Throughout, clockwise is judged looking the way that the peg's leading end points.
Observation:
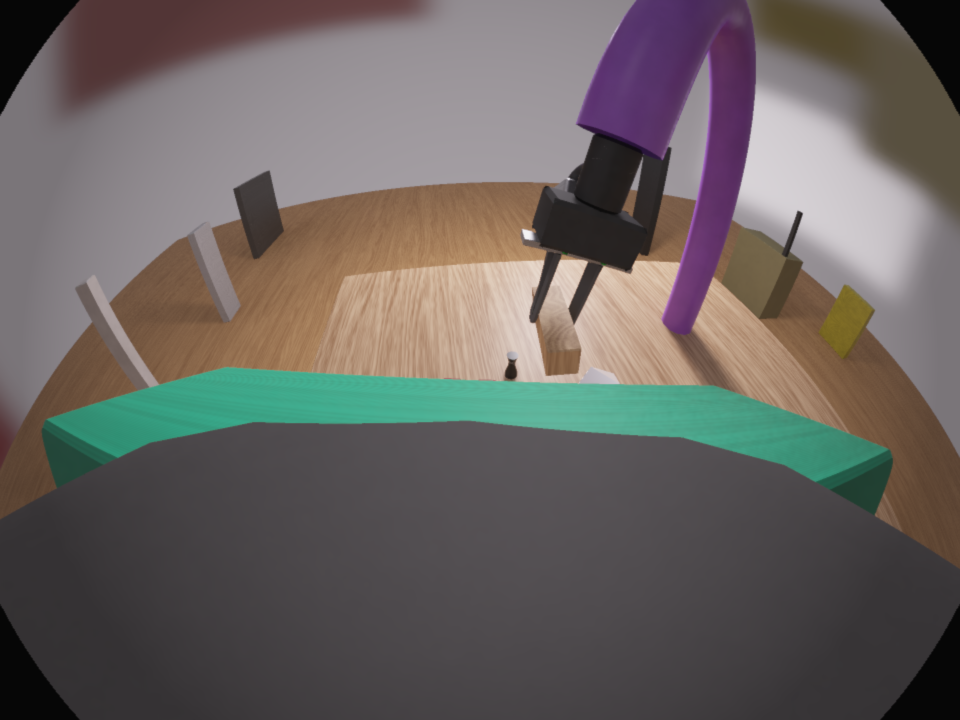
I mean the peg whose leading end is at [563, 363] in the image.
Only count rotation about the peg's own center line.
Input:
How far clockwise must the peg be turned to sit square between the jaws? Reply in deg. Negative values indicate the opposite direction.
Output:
-18
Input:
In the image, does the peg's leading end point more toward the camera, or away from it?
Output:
Toward
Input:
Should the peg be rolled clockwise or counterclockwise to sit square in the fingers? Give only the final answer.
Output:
Counterclockwise
